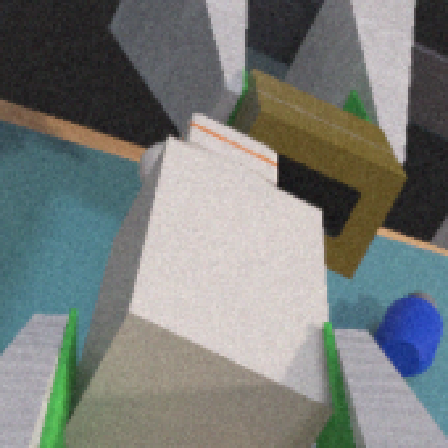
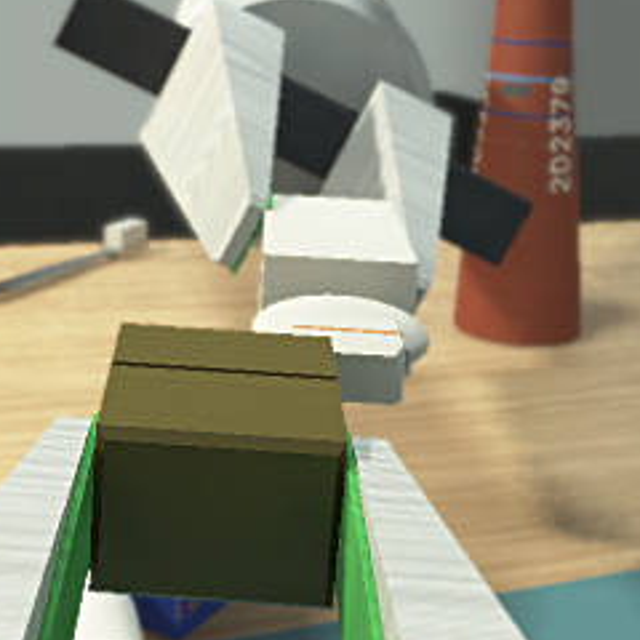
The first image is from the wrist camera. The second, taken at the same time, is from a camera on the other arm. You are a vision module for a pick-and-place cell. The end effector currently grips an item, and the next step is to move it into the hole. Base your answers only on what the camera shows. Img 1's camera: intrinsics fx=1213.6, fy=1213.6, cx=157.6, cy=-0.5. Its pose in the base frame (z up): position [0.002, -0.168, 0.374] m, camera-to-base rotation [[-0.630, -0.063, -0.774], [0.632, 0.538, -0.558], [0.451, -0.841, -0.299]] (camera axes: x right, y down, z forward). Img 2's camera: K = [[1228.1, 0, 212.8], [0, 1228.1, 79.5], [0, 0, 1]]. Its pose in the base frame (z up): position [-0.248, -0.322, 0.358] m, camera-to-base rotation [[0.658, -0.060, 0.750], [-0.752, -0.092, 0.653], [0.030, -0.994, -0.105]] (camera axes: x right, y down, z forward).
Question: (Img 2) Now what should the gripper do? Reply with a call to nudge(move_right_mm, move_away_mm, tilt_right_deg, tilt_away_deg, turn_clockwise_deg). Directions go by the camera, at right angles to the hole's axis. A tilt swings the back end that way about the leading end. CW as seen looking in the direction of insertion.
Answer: nudge(-14.5, 0.4, -1, -6, -1)
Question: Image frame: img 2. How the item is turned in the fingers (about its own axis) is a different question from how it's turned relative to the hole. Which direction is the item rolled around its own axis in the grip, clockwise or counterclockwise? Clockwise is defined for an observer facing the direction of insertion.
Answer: Clockwise
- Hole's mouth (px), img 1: [306, 196]
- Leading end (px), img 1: [224, 147]
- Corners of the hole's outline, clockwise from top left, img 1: [275, 151], [363, 192], [337, 240], [250, 200]
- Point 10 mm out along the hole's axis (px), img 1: [313, 222]
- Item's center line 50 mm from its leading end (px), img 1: [202, 346]
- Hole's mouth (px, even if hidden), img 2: [220, 402]
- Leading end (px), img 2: [348, 377]
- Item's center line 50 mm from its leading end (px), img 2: [328, 264]
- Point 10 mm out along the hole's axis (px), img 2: [222, 362]
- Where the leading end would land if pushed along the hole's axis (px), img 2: [351, 390]
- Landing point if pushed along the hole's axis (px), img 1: [223, 140]
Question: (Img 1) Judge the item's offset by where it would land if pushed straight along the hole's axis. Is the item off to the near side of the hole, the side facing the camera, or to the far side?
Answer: near
